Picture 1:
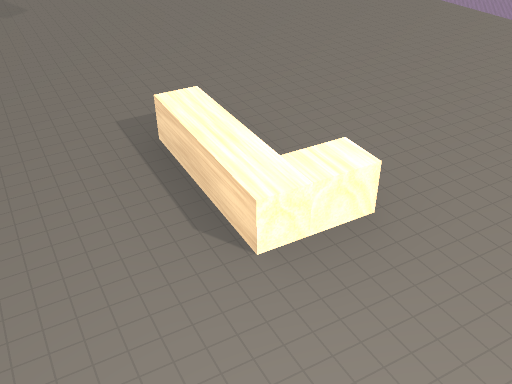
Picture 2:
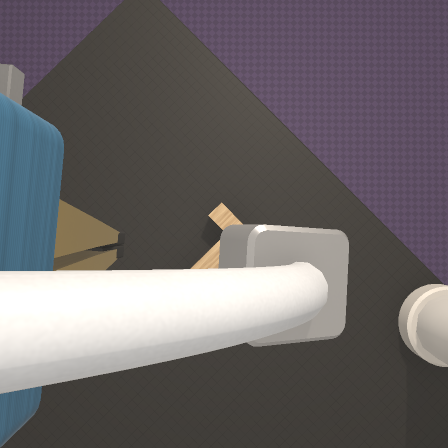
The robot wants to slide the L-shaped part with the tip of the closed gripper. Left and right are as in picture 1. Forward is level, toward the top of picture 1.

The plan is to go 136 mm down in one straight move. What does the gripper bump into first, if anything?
Nothing
